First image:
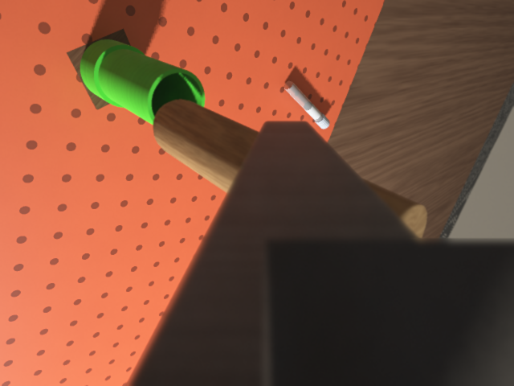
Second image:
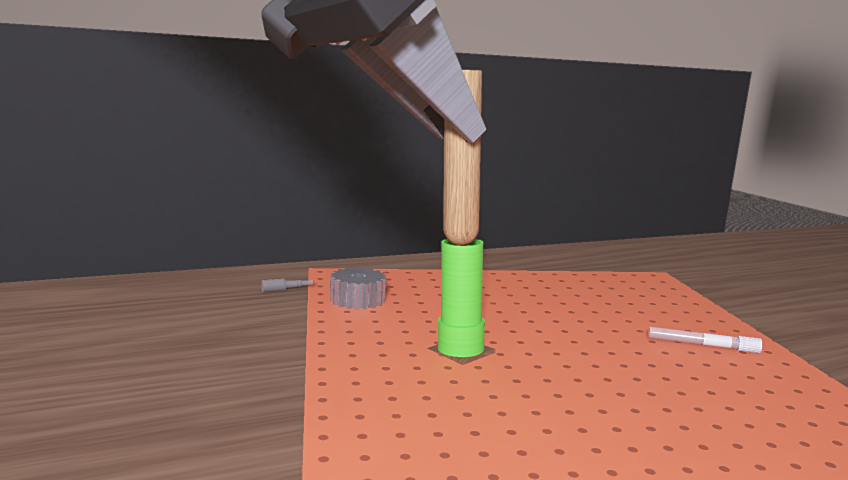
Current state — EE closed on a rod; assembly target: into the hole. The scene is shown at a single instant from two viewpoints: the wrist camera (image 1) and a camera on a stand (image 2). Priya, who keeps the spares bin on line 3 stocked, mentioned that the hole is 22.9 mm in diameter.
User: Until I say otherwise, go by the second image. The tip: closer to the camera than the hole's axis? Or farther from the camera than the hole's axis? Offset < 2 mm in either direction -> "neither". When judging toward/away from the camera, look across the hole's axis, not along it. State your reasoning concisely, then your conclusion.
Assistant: The second image: tip at (460, 244), hole at (462, 242)
The first image: tip at (168, 120), hole at (177, 102)
Let g be the gap along the axis, d the offset away from the second image's camera, and s the offset to the right in the second image
s ≈ -0.9 mm
In the second image it looks -1.5 mm out along the axis: 0.98 g + 0.2 d = -1.5
In the first image it looks 8.4 mm across the axis (down is positive): -1.0 d - 0.03 s = 8.4
Solving: g = 0.2 mm, d = -8.4 mm
So: closer

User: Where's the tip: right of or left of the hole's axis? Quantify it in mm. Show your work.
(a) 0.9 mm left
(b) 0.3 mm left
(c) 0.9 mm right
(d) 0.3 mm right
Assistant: Tip at (460, 244), hole at (462, 242)
Gap along the axis ≈ 0.2 mm
Pushed straight in, it lands at (460, 244)
Its miss has a component of 1.5 px left
Scale that way ≈ 1.62 px/mm
Offset = 1.5 / 1.62 = 0.9 mm
So: a
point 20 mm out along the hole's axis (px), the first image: (205, 115)
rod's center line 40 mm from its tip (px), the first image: (227, 153)
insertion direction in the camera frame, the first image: [-0.65, -0.40, 0.65]
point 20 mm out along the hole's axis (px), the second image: (462, 210)
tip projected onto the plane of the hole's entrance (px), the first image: (168, 120)
